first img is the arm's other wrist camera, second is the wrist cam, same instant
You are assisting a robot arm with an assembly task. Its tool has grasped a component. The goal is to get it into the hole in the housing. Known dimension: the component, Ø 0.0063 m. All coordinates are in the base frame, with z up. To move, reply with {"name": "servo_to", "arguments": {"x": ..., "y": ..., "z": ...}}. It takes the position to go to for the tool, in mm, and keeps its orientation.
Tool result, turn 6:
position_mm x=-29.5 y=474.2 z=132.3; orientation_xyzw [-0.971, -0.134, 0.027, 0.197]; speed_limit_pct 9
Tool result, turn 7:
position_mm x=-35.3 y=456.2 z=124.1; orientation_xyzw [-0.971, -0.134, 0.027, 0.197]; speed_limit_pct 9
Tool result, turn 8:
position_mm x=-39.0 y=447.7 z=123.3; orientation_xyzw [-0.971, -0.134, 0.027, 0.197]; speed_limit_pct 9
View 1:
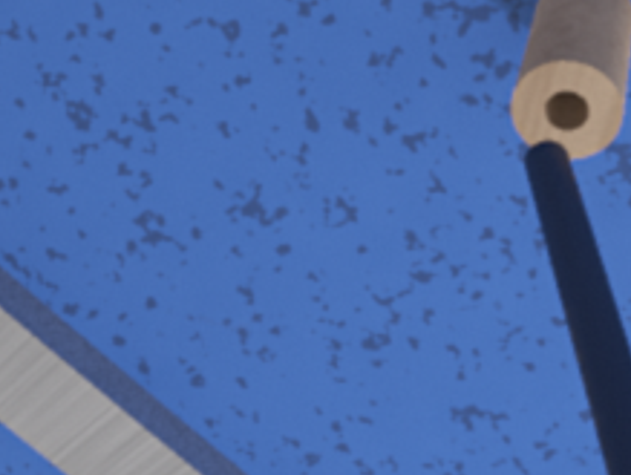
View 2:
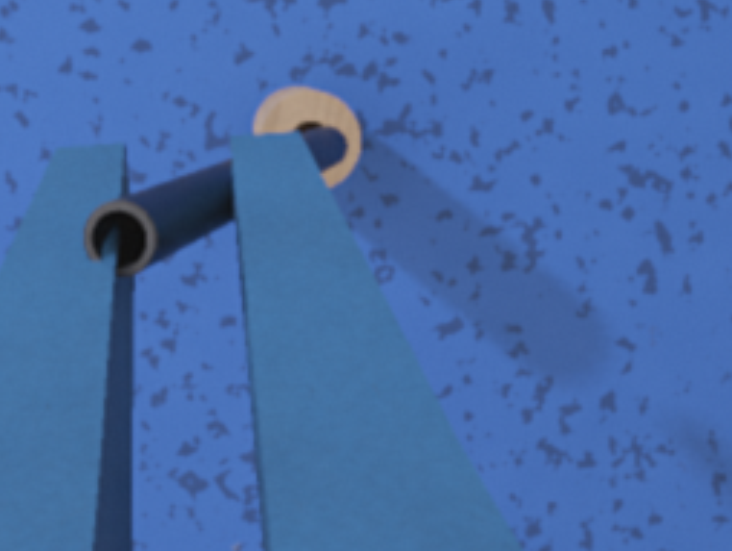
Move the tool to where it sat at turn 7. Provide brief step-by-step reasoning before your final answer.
Now at x=-39.0 y=447.7 z=123.3
Move by x=3.7 y=8.5 z=0.8
x: -39.0 + 3.7 = -35.3
y: 447.7 + 8.5 = 456.2
z: 123.3 + 0.8 = 124.1
Answer: {"name": "servo_to", "arguments": {"x": -35.3, "y": 456.2, "z": 124.1}}
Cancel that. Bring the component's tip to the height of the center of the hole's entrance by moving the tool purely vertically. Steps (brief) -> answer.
Now at x=-39.0 y=447.7 z=123.3
Move by x=0.0 y=0.0 z=-14.8
x: -39.0 + 0.0 = -39.0
y: 447.7 + 0.0 = 447.7
z: 123.3 - 14.8 = 108.5
Answer: {"name": "servo_to", "arguments": {"x": -39.0, "y": 447.7, "z": 108.5}}
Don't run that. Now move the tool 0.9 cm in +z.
{"name": "servo_to", "arguments": {"x": -39.0, "y": 447.7, "z": 132.3}}
